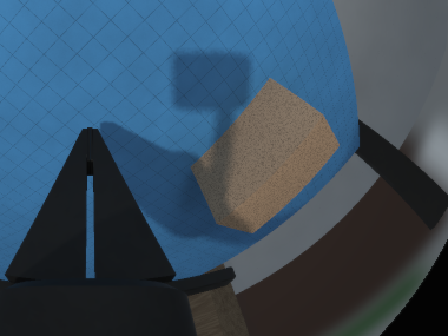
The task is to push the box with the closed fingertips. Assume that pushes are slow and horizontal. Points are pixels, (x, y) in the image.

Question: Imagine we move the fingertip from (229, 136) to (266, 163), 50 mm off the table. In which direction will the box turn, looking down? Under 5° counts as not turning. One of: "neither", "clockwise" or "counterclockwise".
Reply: neither
